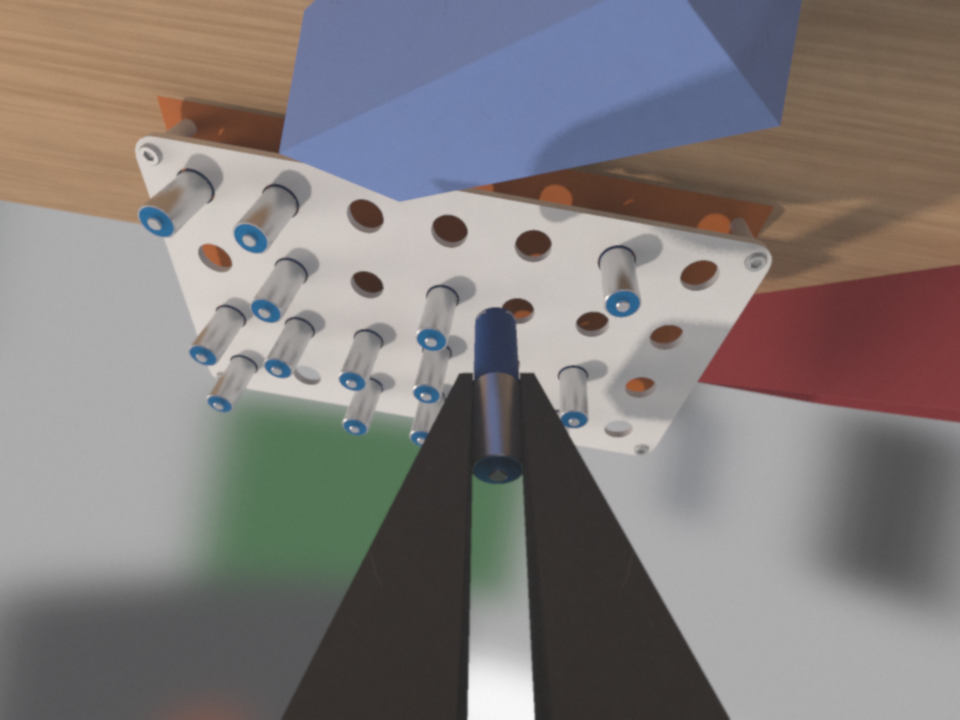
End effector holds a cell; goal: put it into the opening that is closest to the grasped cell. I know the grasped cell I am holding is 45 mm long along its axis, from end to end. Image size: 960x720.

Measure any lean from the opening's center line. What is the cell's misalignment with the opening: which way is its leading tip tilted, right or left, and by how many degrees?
Left, 5.7 degrees

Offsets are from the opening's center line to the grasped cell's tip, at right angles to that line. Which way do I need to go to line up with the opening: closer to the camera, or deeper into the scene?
Deeper into the scene.

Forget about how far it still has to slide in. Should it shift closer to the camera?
No

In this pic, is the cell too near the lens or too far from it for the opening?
Too near

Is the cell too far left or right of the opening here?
left

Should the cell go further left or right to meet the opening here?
right
